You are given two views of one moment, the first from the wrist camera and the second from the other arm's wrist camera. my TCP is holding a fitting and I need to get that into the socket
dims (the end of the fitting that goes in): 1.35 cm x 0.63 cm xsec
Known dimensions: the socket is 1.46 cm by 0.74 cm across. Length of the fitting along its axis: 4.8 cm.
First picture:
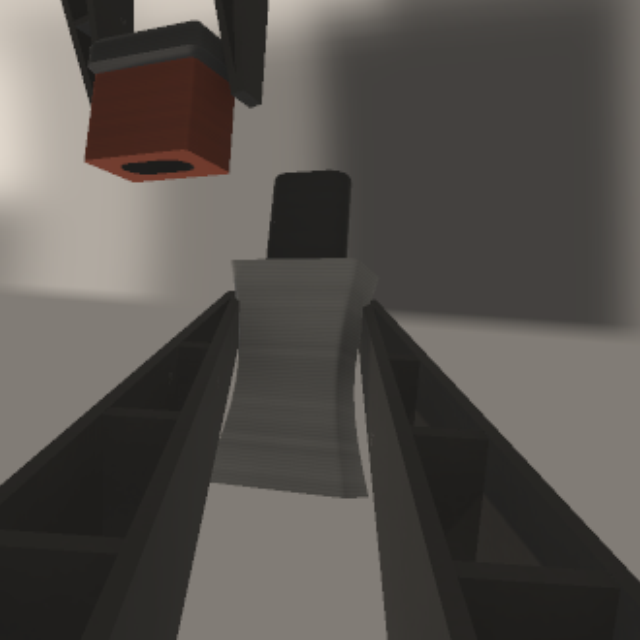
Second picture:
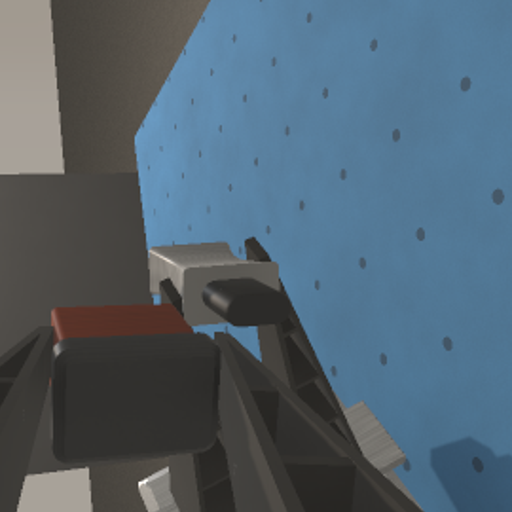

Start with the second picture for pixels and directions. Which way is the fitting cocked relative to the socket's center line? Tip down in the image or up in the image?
Up
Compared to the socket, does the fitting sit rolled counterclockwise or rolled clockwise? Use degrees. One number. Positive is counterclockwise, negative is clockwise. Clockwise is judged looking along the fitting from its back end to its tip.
-3
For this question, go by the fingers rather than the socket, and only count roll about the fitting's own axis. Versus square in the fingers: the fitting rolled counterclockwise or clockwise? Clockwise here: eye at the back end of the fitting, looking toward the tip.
Counterclockwise
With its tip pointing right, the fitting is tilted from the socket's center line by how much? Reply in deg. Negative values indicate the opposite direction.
0
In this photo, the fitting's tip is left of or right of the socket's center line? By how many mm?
Right, 29.2 mm
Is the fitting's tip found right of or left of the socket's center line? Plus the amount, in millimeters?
Right, 29.2 mm
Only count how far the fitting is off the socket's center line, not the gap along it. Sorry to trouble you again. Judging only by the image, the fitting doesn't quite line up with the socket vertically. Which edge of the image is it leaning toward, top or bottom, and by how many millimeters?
Top, 3.3 mm
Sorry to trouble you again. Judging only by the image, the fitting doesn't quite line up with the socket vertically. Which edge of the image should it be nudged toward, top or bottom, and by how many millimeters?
Bottom, 3.3 mm
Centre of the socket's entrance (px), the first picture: [157, 167]
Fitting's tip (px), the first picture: [312, 178]
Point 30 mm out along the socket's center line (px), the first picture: [140, 336]
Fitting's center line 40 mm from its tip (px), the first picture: [291, 428]
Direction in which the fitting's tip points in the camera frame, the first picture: [0.09, -0.93, 0.37]
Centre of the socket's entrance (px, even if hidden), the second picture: [113, 345]
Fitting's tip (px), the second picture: [259, 310]
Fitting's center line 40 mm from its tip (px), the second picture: [199, 273]
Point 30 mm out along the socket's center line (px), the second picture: [90, 294]
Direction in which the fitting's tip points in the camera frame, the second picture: [0.22, 0.09, -0.97]
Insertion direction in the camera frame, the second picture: [0.22, 0.19, -0.96]
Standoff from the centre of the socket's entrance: 3.1 mm
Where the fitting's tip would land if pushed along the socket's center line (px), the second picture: [265, 315]
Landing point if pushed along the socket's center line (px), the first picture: [313, 160]
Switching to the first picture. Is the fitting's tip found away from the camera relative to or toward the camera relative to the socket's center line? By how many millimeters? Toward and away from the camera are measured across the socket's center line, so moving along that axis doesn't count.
Toward, 11.1 mm
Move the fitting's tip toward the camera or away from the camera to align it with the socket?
Away
